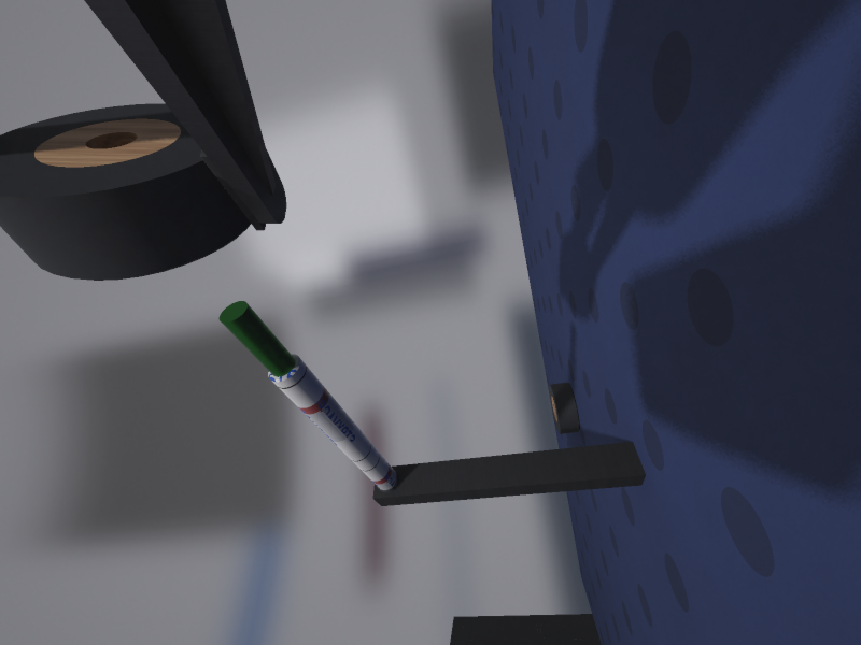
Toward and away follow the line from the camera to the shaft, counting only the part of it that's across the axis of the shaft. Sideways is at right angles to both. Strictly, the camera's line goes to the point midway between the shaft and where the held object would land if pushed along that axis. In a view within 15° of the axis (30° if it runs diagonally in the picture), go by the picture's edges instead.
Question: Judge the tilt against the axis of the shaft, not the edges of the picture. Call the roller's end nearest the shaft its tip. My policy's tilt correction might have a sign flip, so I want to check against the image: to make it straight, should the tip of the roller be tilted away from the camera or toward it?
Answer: The tip should be tilted toward the camera.
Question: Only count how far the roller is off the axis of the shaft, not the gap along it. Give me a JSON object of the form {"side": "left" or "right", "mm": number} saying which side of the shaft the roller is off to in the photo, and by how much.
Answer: {"side": "right", "mm": 1.4}
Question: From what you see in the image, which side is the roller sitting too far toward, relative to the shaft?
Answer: The right
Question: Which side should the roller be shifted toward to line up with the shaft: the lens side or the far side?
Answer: the lens side
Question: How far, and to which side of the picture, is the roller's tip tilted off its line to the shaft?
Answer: 11° to the left
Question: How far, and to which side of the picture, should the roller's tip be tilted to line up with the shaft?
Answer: 11° to the right
